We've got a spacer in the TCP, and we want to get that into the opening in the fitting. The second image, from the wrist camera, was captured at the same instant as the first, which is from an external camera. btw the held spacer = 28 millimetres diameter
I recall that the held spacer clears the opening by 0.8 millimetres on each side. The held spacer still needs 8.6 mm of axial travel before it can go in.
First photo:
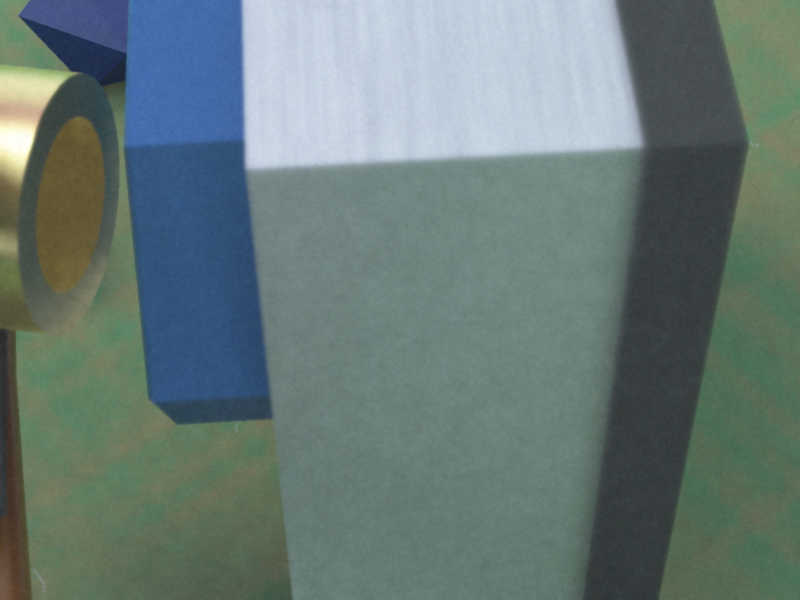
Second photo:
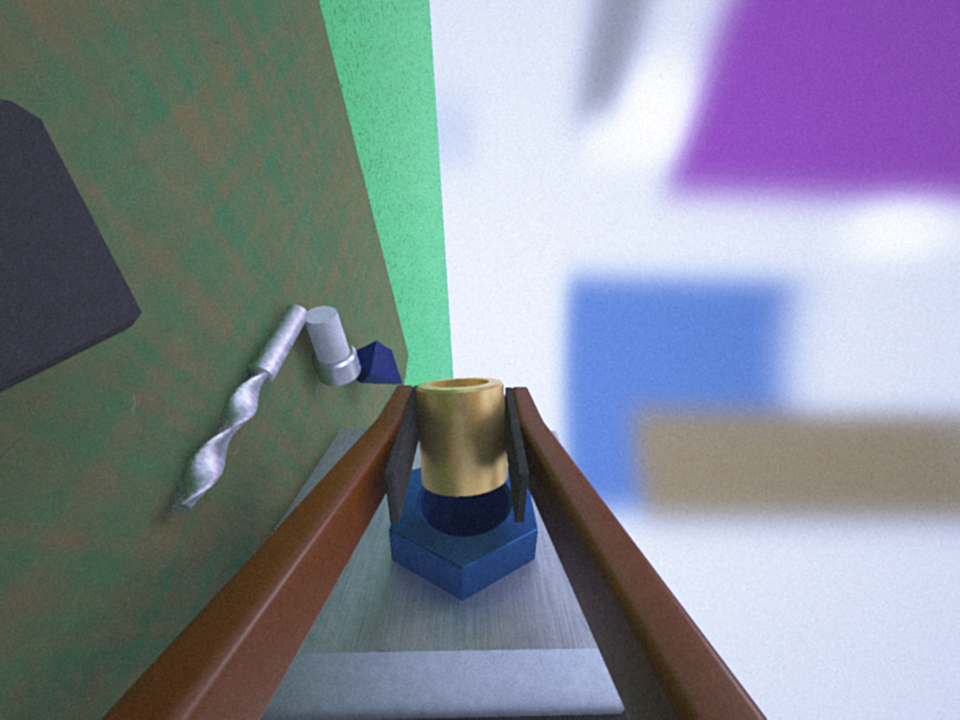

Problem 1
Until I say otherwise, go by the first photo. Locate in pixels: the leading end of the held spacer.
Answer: [71, 205]

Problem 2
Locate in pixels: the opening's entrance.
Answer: [152, 203]

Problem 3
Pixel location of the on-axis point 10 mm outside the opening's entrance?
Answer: [57, 208]

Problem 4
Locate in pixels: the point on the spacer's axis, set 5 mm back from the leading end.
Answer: [27, 199]

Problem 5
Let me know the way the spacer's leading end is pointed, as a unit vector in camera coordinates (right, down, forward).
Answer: [0.97, 0.12, -0.20]

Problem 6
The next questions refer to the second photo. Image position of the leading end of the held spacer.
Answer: [465, 475]

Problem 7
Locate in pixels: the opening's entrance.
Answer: [465, 497]

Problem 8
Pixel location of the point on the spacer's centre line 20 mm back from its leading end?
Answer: [461, 416]

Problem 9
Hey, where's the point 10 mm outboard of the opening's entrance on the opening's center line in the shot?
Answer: [465, 473]

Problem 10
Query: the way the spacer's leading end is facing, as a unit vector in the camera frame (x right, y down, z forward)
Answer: [0.05, 0.99, 0.09]

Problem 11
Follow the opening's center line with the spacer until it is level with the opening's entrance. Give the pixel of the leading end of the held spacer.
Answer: [464, 496]

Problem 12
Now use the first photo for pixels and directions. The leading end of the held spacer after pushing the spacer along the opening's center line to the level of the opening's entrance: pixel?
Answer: [152, 200]

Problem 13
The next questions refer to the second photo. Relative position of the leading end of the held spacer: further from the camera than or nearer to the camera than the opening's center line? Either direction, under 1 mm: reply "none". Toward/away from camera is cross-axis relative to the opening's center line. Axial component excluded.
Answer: none

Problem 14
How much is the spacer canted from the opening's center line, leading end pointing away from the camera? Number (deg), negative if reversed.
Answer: -16

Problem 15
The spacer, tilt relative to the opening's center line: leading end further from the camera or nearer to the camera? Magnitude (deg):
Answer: nearer, 16 degrees

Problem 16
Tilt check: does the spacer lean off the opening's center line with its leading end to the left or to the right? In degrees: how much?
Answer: right, 3 degrees
